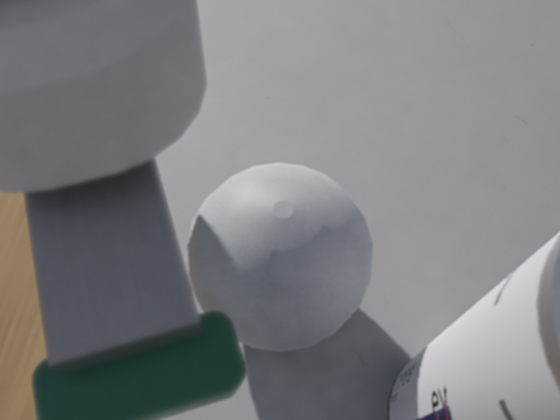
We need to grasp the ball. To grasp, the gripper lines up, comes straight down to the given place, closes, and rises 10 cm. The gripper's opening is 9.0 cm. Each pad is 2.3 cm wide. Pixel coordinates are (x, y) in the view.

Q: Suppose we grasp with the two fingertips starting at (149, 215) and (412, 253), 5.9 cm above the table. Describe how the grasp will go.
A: It slips out of the fingers as they lift.
